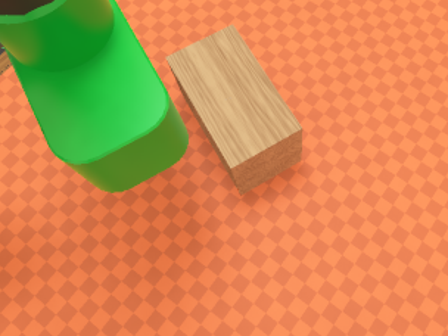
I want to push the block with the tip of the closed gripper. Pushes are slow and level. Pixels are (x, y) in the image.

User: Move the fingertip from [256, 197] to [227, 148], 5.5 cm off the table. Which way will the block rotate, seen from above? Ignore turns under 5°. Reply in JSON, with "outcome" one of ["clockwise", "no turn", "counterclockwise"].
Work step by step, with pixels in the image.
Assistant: In the image, it goes mostly up.
The center of mass is at [237, 111]. Projected to the push's height, it's at [232, 95].
The push's line passes left of the center of mass.
Pushing up, left of the center of mass, turns it clockwise.
Answer: {"outcome": "clockwise"}
